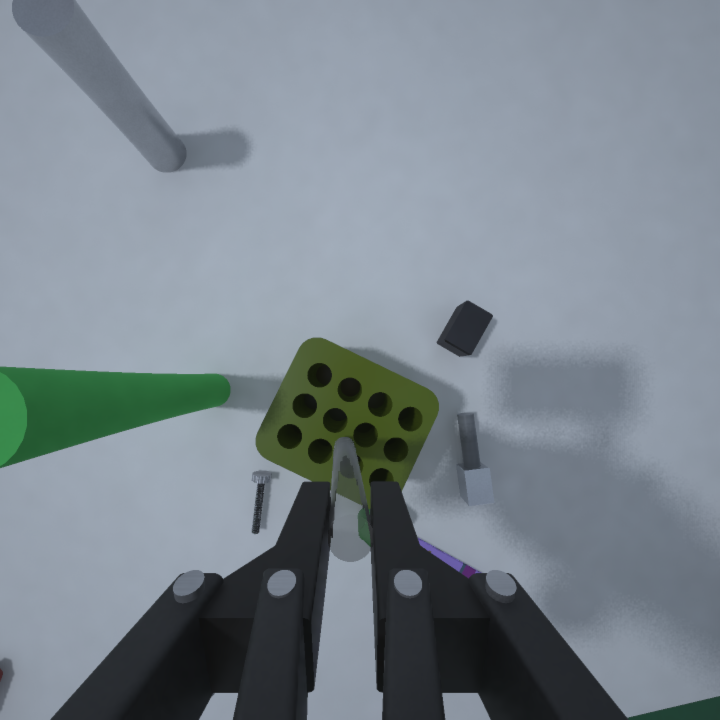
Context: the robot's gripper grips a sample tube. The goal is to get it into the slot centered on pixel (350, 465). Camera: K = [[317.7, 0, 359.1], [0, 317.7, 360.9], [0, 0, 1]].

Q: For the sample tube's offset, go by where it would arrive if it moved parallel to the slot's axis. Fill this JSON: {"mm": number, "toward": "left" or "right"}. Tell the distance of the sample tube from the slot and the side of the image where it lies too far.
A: {"mm": 3.1, "toward": "left"}
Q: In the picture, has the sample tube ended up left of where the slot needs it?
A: Yes
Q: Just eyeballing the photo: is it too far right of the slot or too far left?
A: It's too far left.
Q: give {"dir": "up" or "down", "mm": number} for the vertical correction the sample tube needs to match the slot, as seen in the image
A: {"dir": "down", "mm": 9.7}
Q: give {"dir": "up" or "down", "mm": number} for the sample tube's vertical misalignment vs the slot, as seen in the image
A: {"dir": "up", "mm": 9.7}
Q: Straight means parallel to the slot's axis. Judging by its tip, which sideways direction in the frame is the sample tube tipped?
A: Left
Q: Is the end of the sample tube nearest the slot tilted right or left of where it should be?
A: left
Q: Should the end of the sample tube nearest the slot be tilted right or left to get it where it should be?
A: right
